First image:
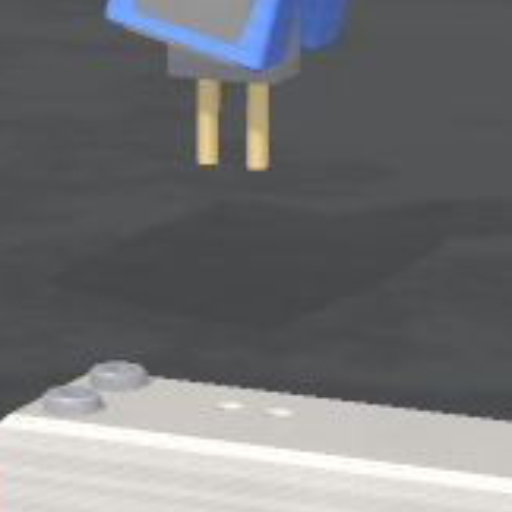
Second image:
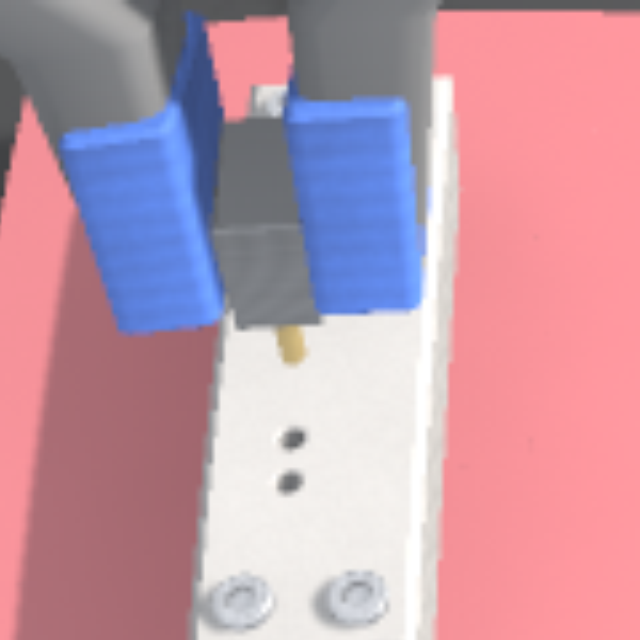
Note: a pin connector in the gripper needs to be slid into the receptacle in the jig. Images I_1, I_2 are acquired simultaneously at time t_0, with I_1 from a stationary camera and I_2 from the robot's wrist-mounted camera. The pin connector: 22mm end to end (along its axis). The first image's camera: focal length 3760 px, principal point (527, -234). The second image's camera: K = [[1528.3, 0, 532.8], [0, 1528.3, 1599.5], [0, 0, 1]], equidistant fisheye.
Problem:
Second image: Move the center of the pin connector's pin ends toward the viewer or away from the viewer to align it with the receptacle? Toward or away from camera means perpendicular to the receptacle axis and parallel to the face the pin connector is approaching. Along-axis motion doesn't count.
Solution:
away
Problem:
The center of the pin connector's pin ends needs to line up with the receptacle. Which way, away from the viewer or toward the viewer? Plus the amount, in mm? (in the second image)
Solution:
away, 2.3 mm
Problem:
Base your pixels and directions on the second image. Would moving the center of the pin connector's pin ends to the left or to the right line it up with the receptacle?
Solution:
left
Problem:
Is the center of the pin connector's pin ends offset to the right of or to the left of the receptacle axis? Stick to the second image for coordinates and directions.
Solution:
right
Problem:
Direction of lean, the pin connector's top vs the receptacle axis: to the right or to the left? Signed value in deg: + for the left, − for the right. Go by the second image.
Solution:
-2
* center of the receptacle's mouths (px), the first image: (253, 410)
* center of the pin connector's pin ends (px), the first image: (232, 164)
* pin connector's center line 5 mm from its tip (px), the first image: (233, 113)
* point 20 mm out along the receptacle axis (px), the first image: (259, 207)
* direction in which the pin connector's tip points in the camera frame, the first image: [-0.02, 0.99, 0.12]
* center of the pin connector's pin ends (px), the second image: (295, 330)
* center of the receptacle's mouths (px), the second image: (288, 459)
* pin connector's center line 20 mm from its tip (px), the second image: (264, 186)
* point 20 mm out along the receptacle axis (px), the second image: (253, 352)
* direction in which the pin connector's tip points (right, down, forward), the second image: [-0.03, -0.24, 0.97]
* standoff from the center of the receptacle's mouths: 24.8 mm
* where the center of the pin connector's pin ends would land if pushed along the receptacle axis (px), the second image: (332, 467)
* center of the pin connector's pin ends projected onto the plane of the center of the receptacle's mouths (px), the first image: (225, 418)
